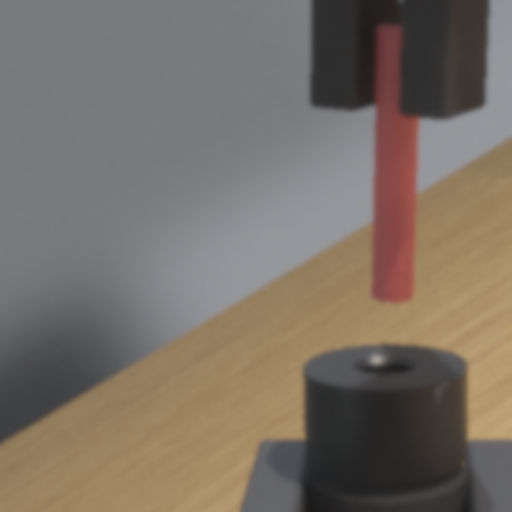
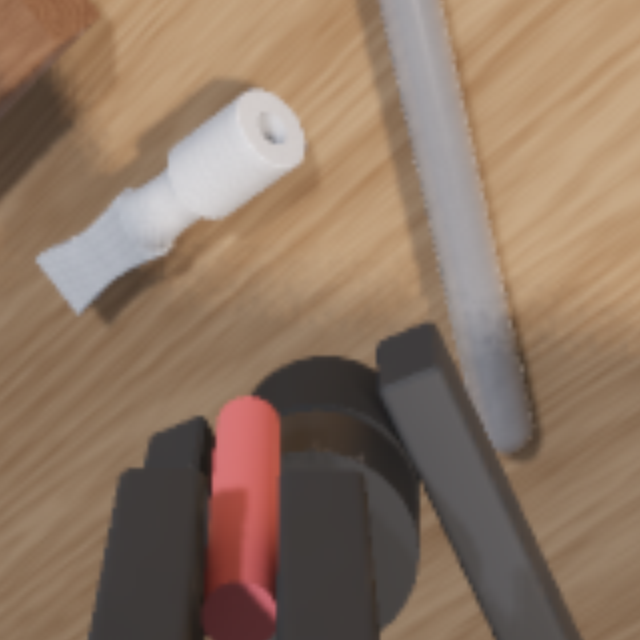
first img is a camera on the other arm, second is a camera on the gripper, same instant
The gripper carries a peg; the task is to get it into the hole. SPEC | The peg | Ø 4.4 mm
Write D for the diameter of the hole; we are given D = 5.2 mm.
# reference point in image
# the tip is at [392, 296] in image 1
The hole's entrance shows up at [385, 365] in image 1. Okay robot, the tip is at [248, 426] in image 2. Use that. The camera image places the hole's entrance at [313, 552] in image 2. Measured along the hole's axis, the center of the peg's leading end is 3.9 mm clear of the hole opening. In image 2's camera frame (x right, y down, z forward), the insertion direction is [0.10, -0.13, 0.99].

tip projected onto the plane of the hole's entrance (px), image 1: [392, 333]

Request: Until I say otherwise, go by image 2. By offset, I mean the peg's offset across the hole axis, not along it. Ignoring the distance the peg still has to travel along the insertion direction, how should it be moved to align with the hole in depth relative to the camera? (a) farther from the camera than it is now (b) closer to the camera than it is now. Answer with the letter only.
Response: a
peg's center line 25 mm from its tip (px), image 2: [240, 596]

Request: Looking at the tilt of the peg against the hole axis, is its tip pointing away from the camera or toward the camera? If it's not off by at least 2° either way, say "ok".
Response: toward

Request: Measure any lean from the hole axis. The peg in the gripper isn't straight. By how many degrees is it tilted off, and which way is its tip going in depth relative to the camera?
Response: 2.5°, tip toward the camera
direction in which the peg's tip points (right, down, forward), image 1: [-0.03, 0.98, 0.20]

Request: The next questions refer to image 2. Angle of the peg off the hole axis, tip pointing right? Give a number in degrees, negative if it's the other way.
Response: -4.4

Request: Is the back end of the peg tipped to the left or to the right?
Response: right
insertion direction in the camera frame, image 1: [0.01, 0.99, 0.12]
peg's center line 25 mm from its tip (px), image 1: [398, 51]
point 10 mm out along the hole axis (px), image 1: [384, 259]
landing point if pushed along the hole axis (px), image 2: [252, 407]

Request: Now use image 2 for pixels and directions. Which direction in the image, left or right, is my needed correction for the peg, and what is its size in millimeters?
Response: Right, 6.2 mm

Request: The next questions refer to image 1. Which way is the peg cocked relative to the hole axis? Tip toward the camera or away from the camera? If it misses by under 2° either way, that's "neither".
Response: away
